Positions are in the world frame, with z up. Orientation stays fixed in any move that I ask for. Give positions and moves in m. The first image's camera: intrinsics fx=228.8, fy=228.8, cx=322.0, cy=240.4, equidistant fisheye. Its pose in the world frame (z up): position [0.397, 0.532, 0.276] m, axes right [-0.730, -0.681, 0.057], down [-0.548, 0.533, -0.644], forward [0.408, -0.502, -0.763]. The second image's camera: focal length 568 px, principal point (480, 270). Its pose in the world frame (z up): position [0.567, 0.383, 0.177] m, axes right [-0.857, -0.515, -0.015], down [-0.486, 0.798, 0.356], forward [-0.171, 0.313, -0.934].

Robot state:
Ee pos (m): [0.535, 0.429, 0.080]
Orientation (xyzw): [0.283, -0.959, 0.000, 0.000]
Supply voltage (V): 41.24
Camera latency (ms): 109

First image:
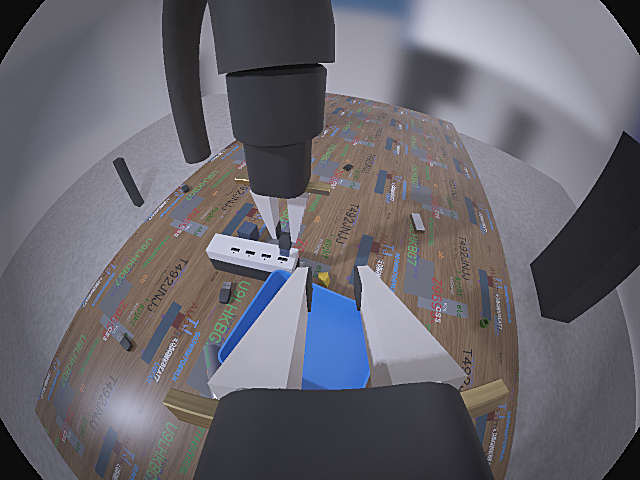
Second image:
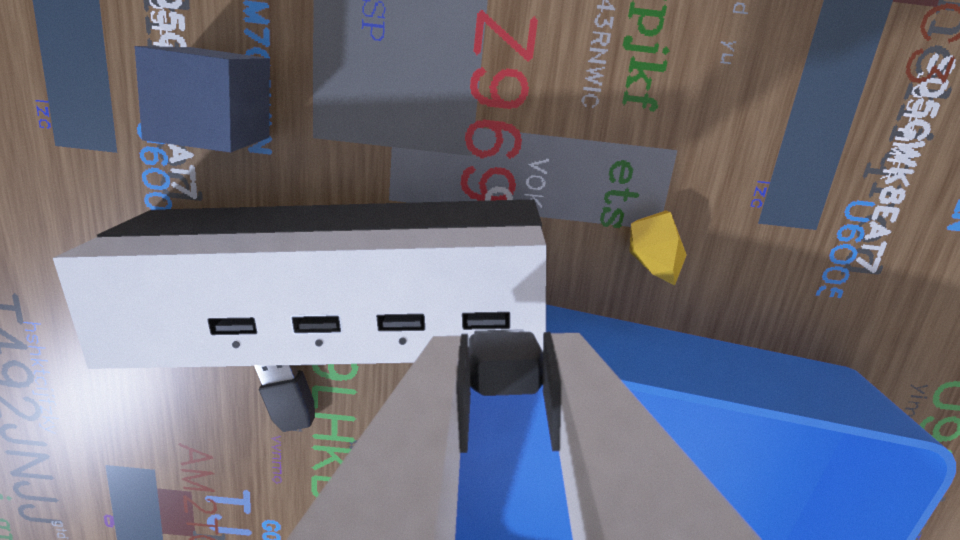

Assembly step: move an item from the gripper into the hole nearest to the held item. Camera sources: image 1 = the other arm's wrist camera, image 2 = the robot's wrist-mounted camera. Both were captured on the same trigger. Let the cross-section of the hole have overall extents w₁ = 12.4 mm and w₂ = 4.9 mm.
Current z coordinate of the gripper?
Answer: 0.080 m
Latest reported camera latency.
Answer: 109 ms
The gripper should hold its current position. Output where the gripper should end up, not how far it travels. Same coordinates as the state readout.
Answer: [0.535, 0.429, 0.080]
